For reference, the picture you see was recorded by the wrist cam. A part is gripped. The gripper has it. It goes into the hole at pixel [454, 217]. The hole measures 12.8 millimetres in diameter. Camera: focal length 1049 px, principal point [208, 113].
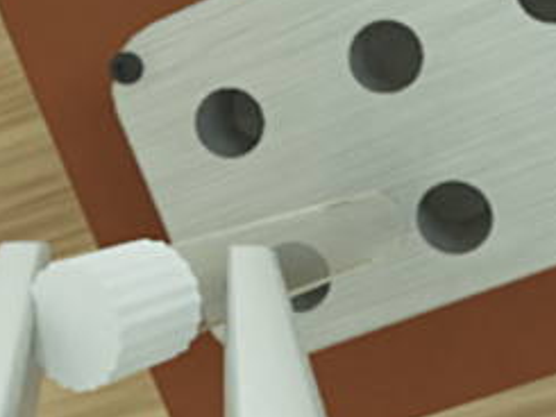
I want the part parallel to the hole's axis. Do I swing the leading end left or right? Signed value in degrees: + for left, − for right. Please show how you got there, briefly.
Leading end at [378, 224]
50 mm back along its center line: [193, 285]
If it were straight, that would be at [341, 303]
The difference has a component of 154.4 px left
At about 8.29 px/mm, that's 154.4 / 8.29 = 18.6 mm
Its back end leans asin(18.6 / 50) = 22° that way, so its leading end points right
Answer: 22

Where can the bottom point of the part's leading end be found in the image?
[377, 254]

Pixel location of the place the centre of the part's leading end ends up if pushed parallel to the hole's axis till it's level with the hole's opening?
[383, 211]
